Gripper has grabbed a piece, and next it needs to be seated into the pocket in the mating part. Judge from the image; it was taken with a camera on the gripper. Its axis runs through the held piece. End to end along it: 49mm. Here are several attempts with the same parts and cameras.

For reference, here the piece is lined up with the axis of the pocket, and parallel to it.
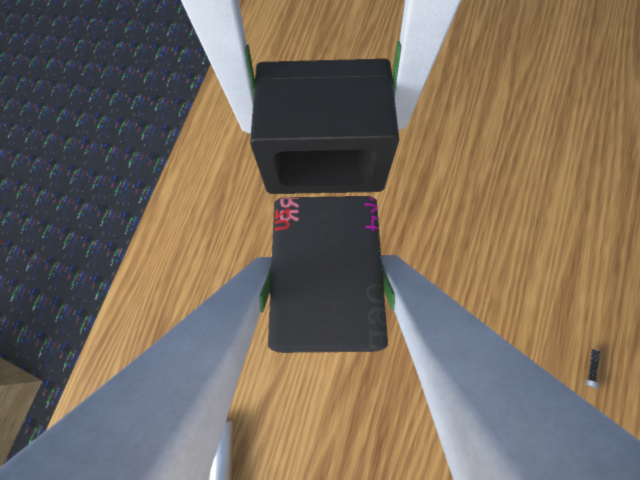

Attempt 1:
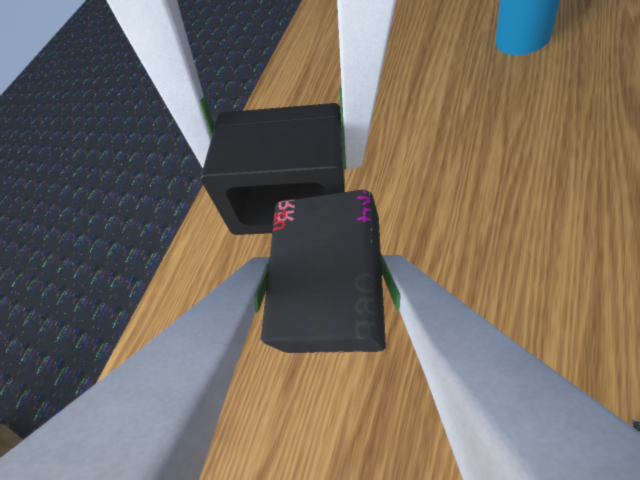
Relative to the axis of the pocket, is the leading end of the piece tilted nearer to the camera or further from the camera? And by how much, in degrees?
nearer, 6 degrees
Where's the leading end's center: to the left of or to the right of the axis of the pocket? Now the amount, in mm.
right, 19 mm
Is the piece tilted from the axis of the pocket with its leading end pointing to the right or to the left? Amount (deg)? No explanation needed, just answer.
right, 1 degree
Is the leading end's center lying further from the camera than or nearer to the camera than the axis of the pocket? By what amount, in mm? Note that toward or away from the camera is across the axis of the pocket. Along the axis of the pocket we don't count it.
nearer, 5 mm

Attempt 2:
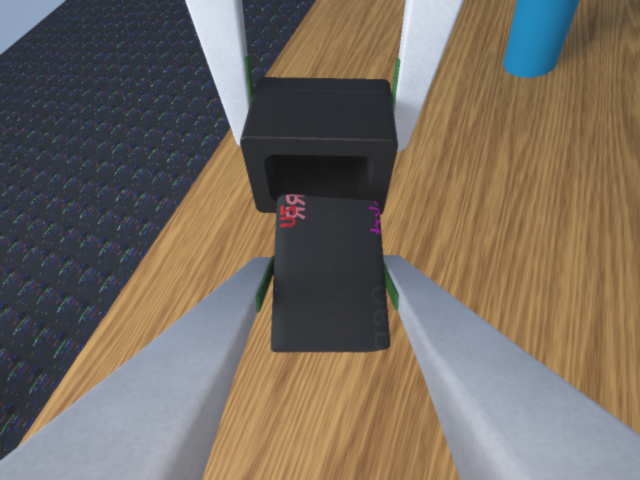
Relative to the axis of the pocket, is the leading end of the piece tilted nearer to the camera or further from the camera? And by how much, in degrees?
nearer, 14 degrees
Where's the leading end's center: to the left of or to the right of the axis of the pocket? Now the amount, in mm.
right, 3 mm
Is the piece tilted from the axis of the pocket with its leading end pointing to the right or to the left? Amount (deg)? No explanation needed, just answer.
left, 3 degrees
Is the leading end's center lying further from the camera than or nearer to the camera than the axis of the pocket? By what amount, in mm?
further, 8 mm
